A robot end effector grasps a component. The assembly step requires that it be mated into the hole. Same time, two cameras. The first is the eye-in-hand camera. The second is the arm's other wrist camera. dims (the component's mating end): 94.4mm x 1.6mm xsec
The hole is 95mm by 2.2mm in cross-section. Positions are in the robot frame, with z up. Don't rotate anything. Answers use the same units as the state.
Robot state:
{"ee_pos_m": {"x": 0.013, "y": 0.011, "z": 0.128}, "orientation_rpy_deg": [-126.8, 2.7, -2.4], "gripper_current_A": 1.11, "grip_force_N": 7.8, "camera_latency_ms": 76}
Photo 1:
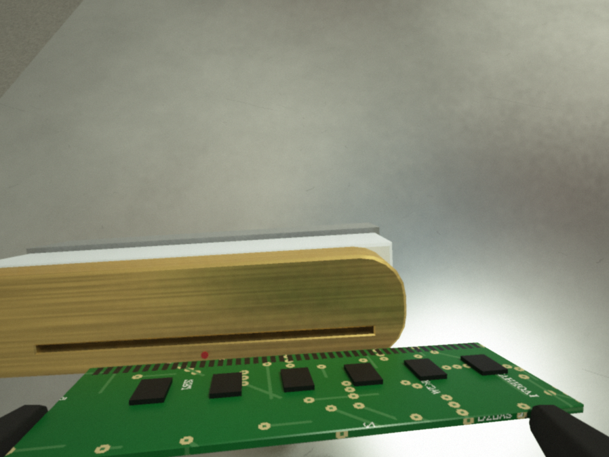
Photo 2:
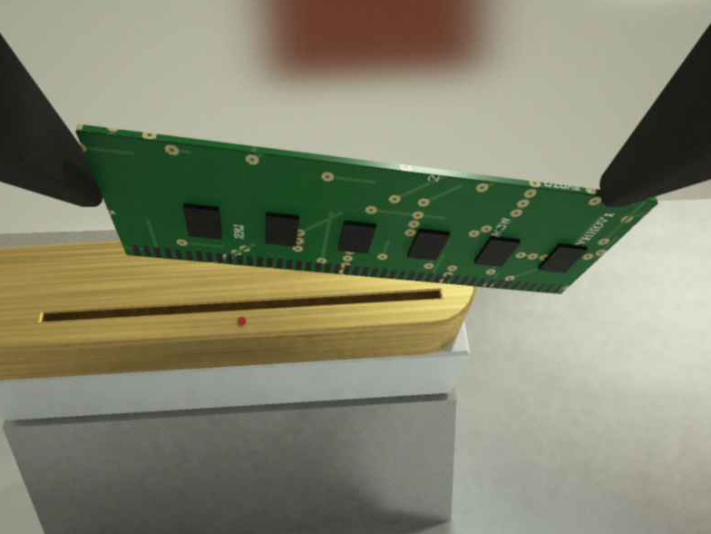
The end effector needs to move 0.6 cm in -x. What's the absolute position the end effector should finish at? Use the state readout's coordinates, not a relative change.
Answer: {"x": 0.007, "y": 0.011, "z": 0.128}

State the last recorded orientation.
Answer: [-126.8, 2.7, -2.4]
